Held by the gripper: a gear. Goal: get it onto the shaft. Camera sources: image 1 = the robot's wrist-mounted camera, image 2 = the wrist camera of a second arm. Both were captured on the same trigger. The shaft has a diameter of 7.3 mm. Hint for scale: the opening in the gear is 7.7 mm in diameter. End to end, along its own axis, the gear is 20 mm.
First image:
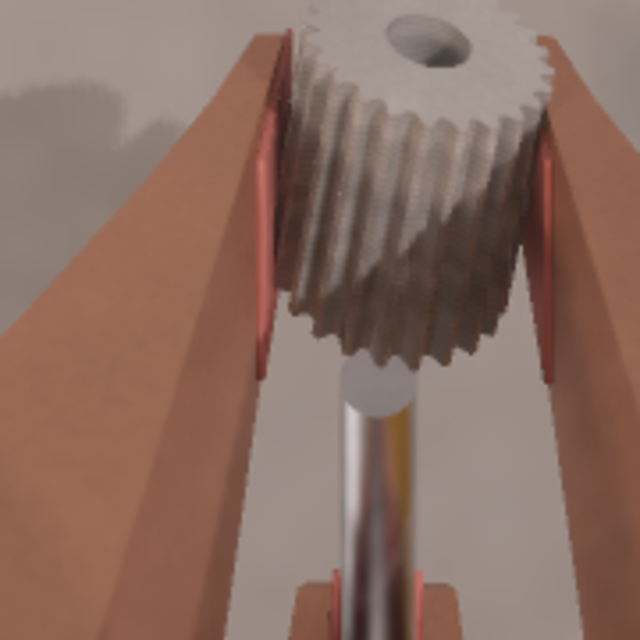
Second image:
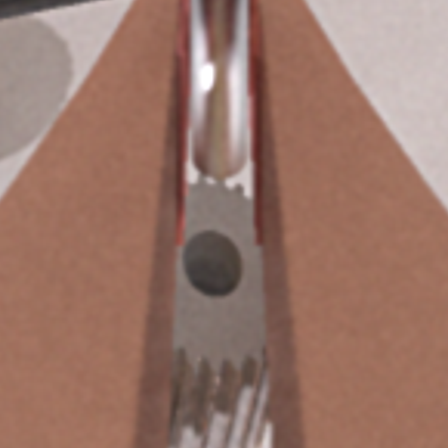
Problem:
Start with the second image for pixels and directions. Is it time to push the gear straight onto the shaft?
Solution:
Not yet. Swing the gear's rear end 11 degrees to the right, pivoting on its leading end. Shift the gear 0.8 mm to the right and 2.1 mm further from the camera. Then guide it straight on.
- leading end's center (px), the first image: [386, 252]
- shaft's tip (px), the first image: [378, 378]
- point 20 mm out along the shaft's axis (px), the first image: [378, 171]
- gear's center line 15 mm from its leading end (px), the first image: [418, 94]
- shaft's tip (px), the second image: [219, 151]
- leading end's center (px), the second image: [212, 262]
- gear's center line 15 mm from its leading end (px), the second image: [191, 356]
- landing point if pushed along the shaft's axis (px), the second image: [212, 167]
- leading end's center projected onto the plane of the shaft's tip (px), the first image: [386, 401]
